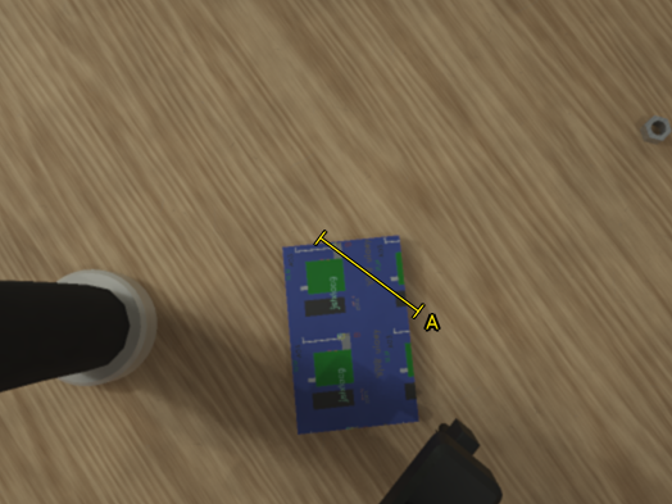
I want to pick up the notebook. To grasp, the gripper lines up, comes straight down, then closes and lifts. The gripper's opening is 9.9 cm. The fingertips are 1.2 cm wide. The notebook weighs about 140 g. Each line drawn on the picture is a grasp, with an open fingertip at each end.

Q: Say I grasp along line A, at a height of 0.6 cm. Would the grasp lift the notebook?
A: No.
